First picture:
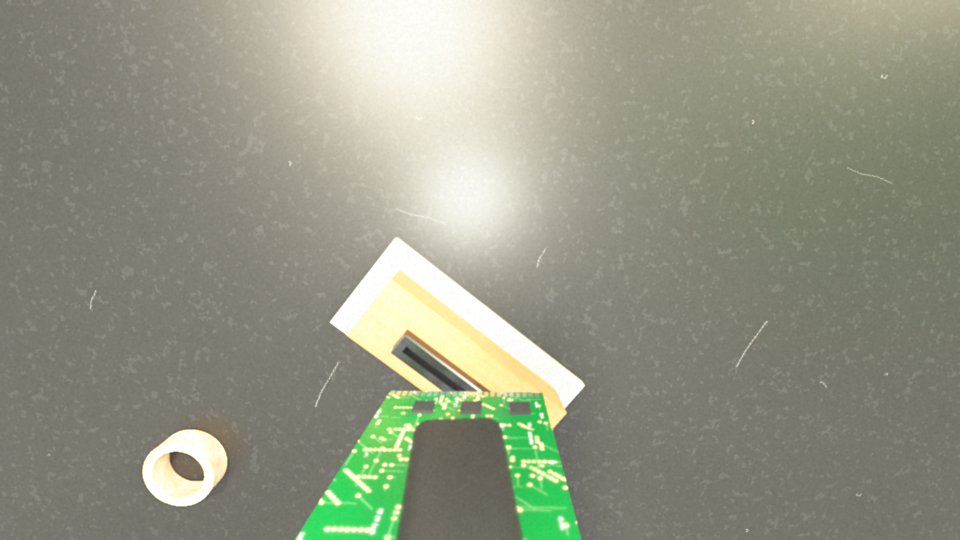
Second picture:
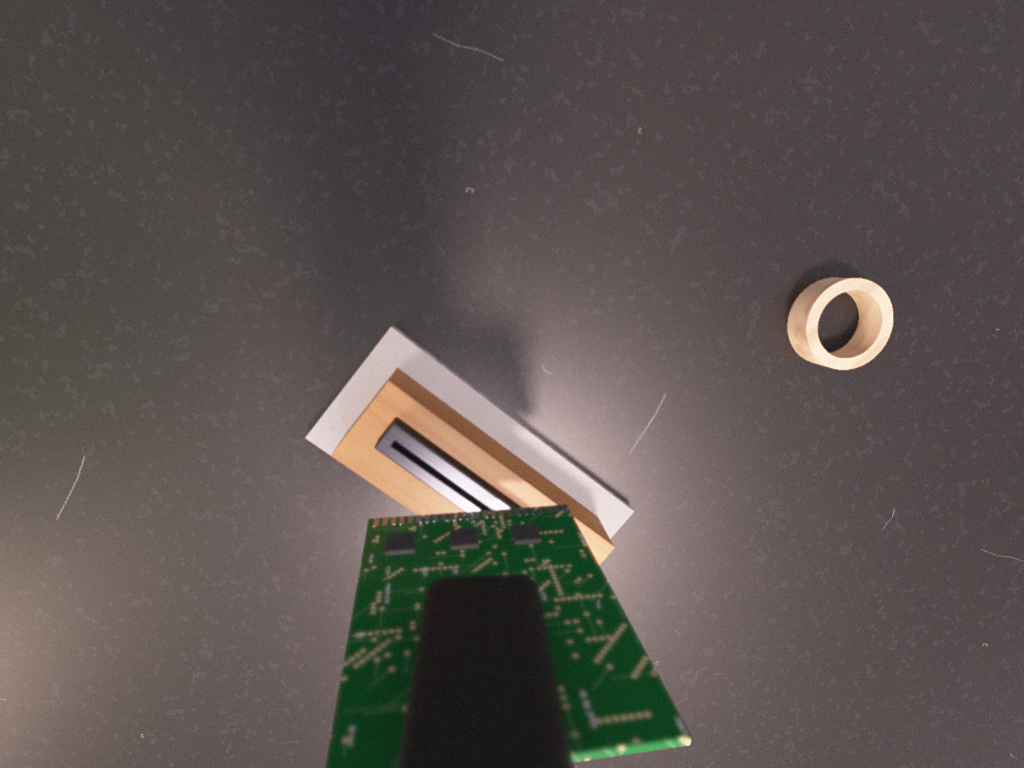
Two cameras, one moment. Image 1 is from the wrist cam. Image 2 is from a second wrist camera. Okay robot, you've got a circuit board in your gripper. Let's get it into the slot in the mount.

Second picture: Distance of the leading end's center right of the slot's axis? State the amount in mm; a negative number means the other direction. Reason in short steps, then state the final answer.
Leading end at [470, 513], slot at [472, 498]
Gap along the axis ≈ 4.5 mm
Pushed straight in, it lands at [469, 506]
Its miss has a component of 3.1 px left
Scale that way ≈ 3.92 px/mm
Offset = 3.1 / 3.92 = 0.8 mm
So: -0.8
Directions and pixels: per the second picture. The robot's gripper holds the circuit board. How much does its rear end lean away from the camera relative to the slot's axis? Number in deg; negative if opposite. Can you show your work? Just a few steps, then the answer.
Leading end at [470, 513]
20 mm back along its center line: [478, 559]
If it were straight, that would be at [471, 554]
The difference has a component of 4.9 px away from the camera
At about 4.25 px/mm, that's 4.9 / 4.25 = 1.2 mm
Its rear end leans asin(1.2 / 20) = 3° that way, so its leading end points towards the camera
So: 3
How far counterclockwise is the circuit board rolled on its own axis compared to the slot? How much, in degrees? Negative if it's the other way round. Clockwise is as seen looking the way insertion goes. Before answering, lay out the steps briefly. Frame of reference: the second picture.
Across its leading end, its midline runs from [371, 521] to [564, 506]
Matched to the slot, that would run from [390, 461] to [542, 561]
So it's rolled about 39° counterclockwise
So: 39
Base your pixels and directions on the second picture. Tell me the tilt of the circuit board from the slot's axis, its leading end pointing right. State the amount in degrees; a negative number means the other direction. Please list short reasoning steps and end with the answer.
Leading end at [470, 513]
20 mm back along its center line: [478, 559]
If it were straight, that would be at [471, 554]
The difference has a component of 6.3 px right
At about 4.69 px/mm, that's 6.3 / 4.69 = 1.3 mm
Its rear end leans asin(1.3 / 20) = 4° that way, so its leading end points left
So: -4
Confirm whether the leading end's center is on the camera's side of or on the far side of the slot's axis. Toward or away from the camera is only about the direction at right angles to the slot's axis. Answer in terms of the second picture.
Far side
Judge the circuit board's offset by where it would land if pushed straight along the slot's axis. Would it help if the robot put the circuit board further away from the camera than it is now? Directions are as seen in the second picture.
No
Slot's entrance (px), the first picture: [464, 393]
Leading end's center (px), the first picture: [466, 393]
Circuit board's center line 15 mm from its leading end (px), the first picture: [462, 414]
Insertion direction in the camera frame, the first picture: [-0.03, -0.16, 0.99]
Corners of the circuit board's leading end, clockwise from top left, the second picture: [370, 518], [564, 504], [564, 509], [371, 524]
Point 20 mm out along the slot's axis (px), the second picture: [474, 536]
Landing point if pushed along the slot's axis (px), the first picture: [466, 387]
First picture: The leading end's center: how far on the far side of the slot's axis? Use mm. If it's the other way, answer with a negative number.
-2.0
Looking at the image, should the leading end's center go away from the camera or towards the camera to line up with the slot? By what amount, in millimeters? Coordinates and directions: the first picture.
Away, 2.0 mm
